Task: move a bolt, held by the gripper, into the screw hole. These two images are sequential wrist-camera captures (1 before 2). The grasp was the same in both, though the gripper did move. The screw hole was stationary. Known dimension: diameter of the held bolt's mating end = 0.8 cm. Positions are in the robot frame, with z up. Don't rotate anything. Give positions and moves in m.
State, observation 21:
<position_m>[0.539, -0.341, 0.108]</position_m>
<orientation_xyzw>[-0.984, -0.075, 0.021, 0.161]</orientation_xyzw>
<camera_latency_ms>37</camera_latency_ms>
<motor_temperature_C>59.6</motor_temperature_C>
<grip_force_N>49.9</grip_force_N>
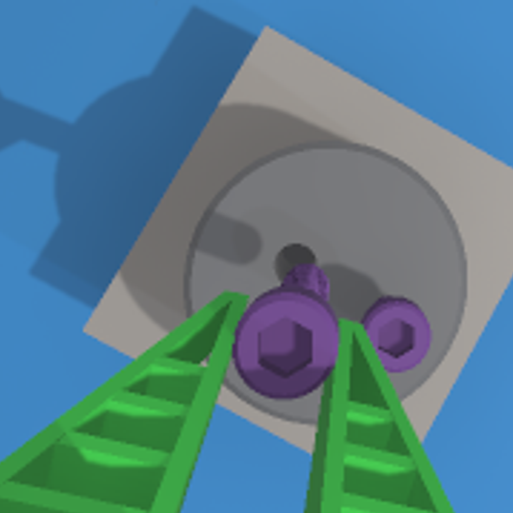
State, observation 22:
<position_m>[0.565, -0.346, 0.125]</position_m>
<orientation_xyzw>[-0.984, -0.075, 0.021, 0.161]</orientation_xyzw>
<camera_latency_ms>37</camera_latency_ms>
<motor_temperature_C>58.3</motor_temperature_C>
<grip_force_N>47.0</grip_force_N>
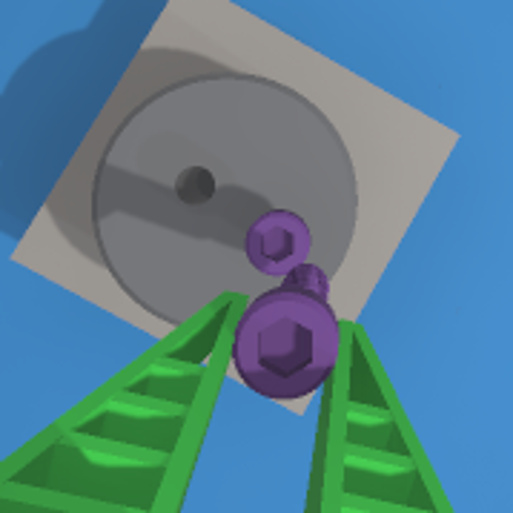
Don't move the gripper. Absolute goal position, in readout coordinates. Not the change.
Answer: [0.565, -0.346, 0.125]
